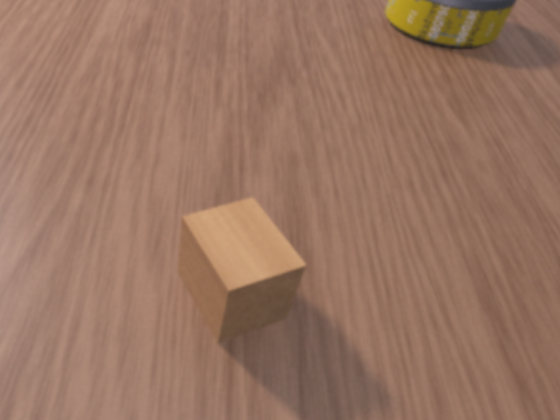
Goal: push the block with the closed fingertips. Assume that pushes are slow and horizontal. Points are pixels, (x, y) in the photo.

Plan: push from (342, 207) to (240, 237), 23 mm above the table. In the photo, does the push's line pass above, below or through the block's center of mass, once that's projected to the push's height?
Above it

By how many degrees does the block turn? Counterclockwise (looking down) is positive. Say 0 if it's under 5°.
27
